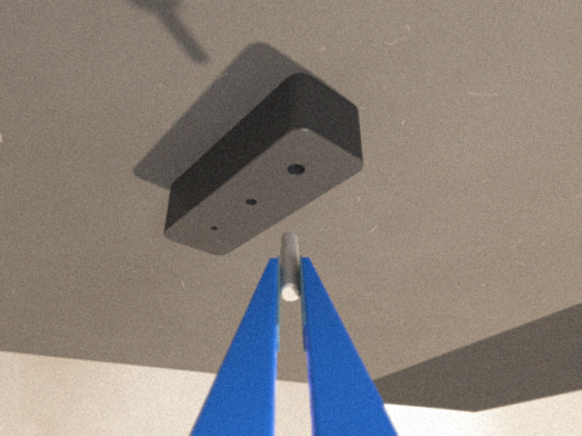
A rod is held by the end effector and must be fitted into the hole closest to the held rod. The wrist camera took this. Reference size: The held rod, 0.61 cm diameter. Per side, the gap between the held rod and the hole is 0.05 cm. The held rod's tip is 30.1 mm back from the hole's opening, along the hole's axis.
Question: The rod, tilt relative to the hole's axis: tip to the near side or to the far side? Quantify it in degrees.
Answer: Far side, 33°
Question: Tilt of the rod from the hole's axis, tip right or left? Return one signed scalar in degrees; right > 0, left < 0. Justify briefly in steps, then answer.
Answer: Tip at (289, 238)
30 mm back along its center line: (290, 285)
If it were straight, that would be at (288, 319)
The difference has a component of 1.6 px right
At about 3.21 px/mm, that's 1.6 / 3.21 = 0.5 mm
Its back end leans asin(0.5 / 30) = 1° that way, so its tip points left
Answer: -1
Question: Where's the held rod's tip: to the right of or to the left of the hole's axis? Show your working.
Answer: Tip at (289, 238), hole at (296, 170)
Gap along the axis ≈ 30.1 mm
Pushed straight in, it lands at (289, 170)
Its miss has a component of 6.8 px left
Scale that way ≈ 2.58 px/mm
Offset = 6.8 / 2.58 = 2.6 mm
Answer: Left
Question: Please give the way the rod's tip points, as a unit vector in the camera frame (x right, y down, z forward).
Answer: [-0.01, -0.44, 0.90]
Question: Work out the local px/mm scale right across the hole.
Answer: 2.6
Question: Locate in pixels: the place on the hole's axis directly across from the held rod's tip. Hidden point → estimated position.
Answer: (296, 238)
